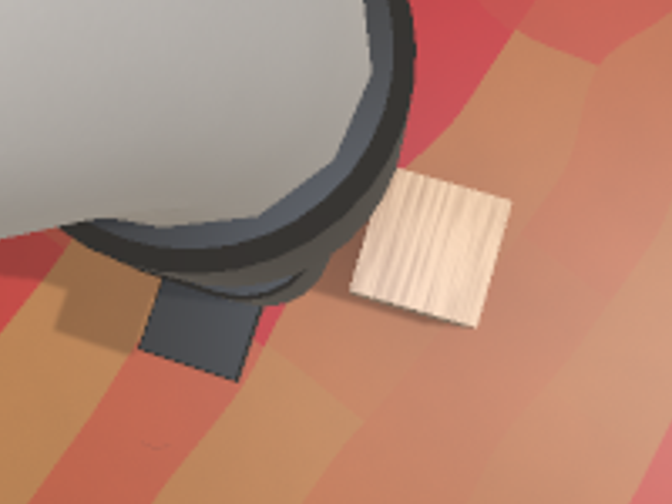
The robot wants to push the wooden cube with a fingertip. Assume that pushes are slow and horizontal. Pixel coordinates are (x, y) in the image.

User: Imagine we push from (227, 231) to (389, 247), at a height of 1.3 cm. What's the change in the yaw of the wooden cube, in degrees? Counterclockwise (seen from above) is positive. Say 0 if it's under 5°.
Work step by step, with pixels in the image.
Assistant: In the image, it goes mostly right.
The center of mass is at (427, 250).
The push's line passes through the center of mass.
Pushing right, through the center of mass, slides it with almost no turn.
Answer: 0
